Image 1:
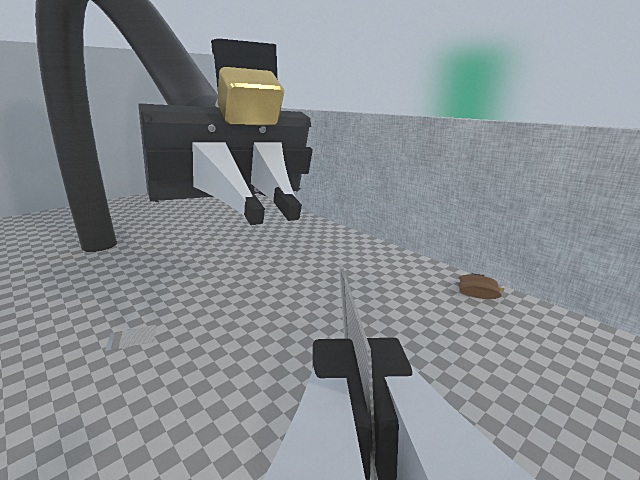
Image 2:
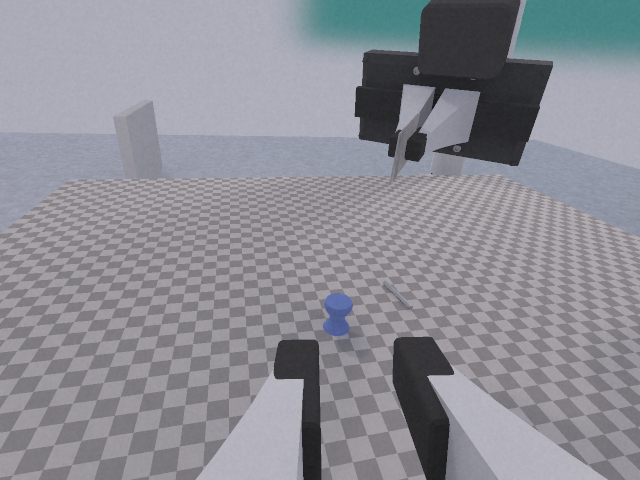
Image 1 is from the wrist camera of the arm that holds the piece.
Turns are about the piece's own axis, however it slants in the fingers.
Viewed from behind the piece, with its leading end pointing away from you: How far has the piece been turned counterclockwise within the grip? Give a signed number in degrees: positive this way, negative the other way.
3

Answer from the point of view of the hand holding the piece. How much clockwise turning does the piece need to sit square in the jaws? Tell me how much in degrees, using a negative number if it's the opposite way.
3

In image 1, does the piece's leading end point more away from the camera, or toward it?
away
